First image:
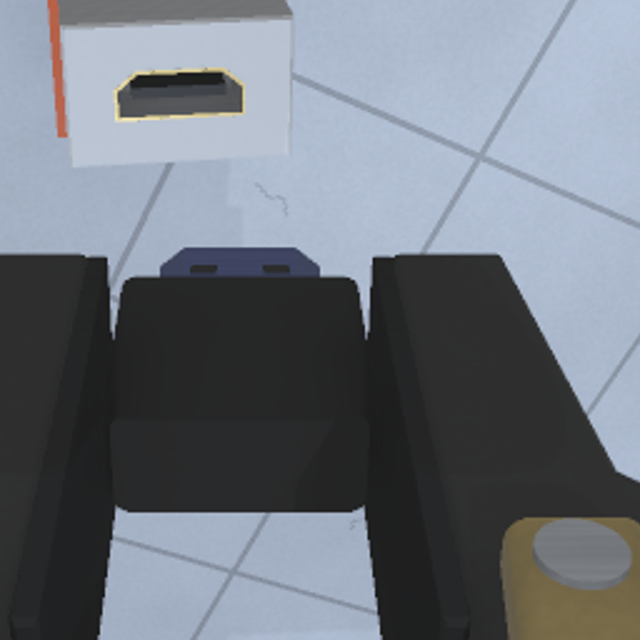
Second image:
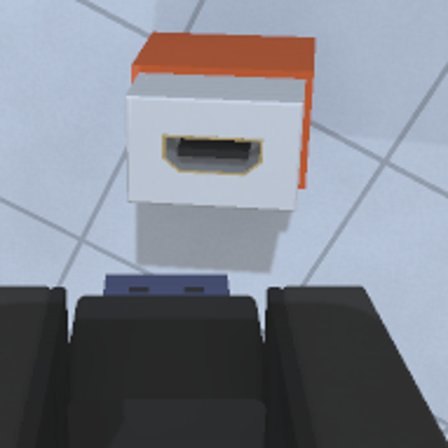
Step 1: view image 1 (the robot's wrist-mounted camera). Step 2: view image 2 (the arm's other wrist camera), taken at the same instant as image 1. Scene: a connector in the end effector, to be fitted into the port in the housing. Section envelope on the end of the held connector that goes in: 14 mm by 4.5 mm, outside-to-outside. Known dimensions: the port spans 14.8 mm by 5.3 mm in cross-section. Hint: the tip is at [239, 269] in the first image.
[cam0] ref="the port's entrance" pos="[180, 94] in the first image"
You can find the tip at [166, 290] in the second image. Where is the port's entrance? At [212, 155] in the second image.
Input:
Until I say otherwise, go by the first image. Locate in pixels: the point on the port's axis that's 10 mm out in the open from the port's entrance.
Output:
[189, 125]

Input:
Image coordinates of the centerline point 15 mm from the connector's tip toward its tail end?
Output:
[239, 359]

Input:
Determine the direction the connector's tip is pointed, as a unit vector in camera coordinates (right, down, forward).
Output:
[0.00, -0.49, 0.87]

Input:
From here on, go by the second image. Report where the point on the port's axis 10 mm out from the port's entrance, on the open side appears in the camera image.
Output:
[205, 179]

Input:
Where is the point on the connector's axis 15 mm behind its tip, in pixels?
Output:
[166, 357]

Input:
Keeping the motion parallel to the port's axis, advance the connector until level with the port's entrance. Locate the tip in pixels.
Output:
[206, 156]

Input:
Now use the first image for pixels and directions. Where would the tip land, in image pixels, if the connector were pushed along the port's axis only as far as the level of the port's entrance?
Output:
[186, 92]

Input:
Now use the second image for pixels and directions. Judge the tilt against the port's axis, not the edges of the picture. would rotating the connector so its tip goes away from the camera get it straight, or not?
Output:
no

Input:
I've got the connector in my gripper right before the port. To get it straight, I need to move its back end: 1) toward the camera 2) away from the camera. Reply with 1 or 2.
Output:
2

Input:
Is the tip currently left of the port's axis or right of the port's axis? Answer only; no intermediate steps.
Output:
Left

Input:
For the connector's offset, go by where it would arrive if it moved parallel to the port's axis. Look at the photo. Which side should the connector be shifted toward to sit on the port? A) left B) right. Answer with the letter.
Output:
B

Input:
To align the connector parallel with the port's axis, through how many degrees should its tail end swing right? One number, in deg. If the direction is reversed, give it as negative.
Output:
-8

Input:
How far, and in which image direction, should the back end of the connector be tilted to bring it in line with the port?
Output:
8° to the left
